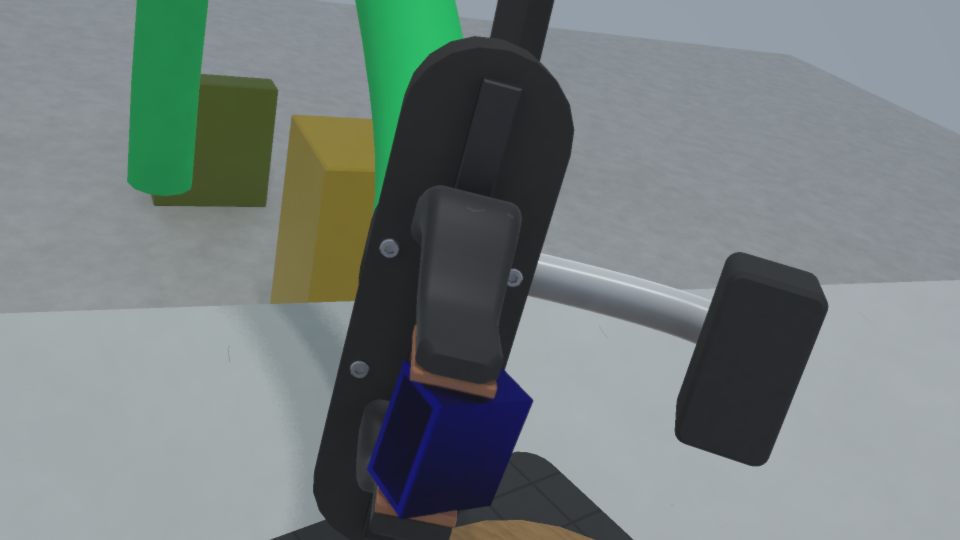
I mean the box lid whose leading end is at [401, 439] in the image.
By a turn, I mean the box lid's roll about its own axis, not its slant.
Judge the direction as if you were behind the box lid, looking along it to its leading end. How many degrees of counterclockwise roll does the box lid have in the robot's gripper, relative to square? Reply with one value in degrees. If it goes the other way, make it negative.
4

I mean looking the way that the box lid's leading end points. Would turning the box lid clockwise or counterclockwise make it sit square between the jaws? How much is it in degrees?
4 deg clockwise

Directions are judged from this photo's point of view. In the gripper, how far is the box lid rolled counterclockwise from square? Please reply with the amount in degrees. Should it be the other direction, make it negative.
-4

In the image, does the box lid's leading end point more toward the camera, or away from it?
Toward

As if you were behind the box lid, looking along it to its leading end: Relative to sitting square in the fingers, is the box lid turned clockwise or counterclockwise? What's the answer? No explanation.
Counterclockwise
